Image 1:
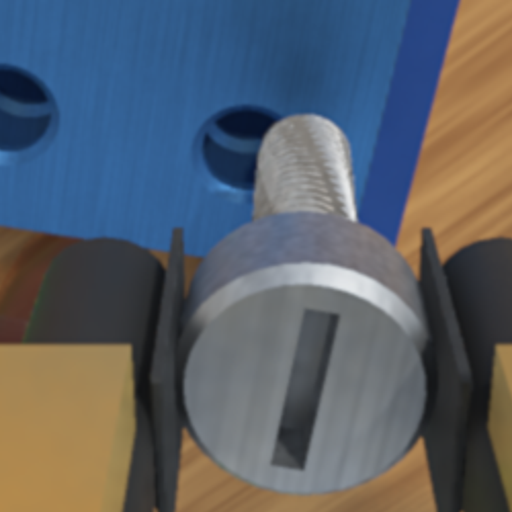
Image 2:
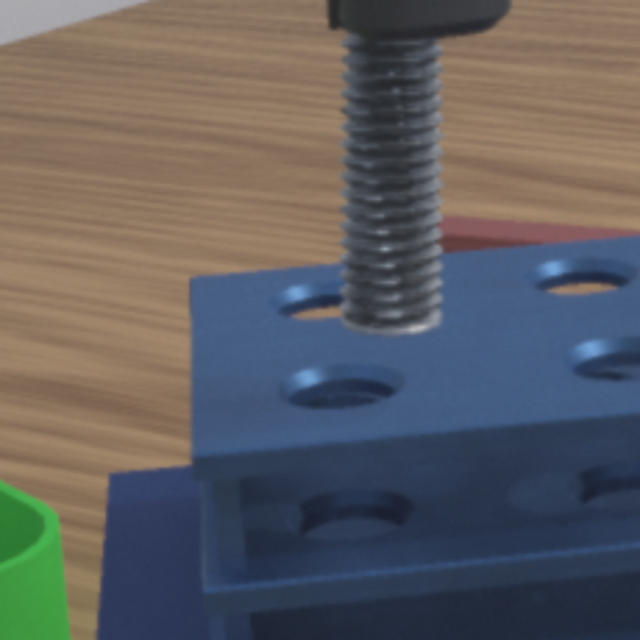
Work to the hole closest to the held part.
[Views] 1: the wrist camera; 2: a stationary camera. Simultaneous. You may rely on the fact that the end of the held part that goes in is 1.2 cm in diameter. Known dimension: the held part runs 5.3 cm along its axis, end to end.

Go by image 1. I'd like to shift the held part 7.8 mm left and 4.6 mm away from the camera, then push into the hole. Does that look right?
Not yet. Swing the held part's rear end 5° away from the camera, pivoting on its leading end. Then make that move, and slide it straight in.
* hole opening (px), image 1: [246, 155]
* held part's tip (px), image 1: [304, 155]
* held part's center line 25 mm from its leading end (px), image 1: [304, 242]
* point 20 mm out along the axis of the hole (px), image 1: [244, 229]
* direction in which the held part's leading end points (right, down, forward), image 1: [0.03, -0.30, 0.95]
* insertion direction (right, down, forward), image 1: [0.00, -0.38, 0.93]
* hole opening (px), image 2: [340, 385]
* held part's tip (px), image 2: [390, 324]
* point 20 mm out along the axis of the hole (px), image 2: [328, 222]
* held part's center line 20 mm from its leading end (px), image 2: [391, 152]
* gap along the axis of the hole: 9.2 mm
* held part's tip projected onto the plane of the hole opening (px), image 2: [396, 400]
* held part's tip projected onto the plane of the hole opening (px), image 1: [302, 124]

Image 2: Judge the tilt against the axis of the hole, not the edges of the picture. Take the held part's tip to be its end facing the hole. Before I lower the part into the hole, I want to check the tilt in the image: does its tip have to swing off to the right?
Yes

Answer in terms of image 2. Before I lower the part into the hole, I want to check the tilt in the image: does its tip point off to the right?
No
